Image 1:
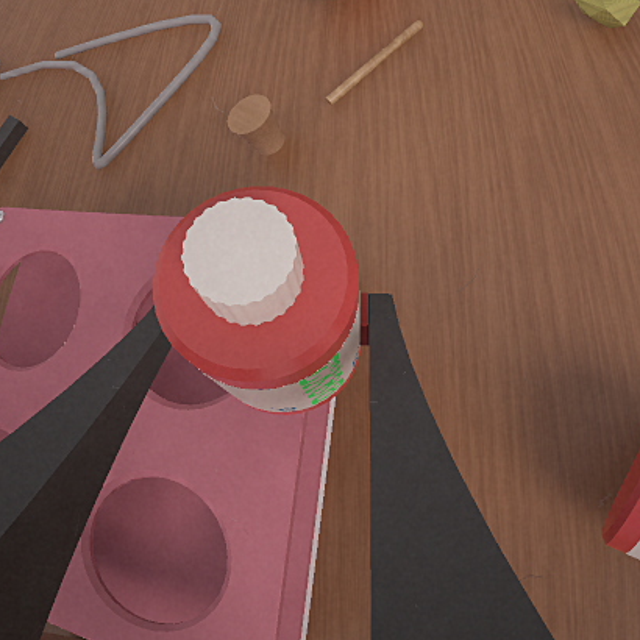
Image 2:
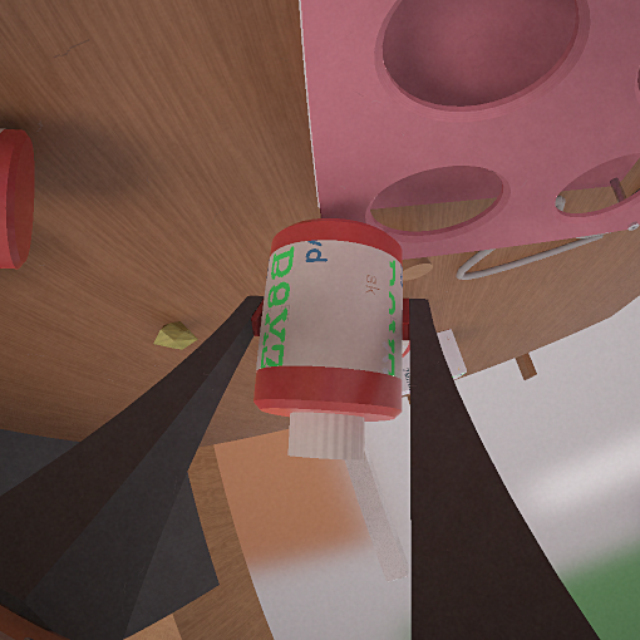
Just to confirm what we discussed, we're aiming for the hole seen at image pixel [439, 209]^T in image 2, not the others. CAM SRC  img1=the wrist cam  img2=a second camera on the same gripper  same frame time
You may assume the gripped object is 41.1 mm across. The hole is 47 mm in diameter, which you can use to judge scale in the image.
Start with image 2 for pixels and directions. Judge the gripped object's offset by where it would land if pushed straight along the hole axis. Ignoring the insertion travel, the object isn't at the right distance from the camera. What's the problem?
It's too close to the camera.
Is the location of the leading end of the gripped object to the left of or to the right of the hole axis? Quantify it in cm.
Left, 3.50 cm
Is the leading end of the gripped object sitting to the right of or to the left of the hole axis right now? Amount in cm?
Left, 3.50 cm
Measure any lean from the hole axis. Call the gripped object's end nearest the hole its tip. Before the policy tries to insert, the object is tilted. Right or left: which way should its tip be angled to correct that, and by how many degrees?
Left, 9 degrees
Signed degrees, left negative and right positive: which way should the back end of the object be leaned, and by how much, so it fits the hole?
+9°
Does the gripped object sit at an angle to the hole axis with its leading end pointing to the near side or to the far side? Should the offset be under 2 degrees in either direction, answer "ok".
ok
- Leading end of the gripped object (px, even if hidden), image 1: (285, 342)
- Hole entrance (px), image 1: (190, 330)
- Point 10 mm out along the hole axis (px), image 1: (176, 321)
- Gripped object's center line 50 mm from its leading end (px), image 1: (253, 278)
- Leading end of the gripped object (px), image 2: (337, 246)
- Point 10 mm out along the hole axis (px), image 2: (444, 234)
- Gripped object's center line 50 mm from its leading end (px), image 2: (327, 407)
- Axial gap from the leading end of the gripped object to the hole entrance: 1.20 cm
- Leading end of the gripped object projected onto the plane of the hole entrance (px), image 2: (334, 213)
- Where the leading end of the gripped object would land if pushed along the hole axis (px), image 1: (297, 352)
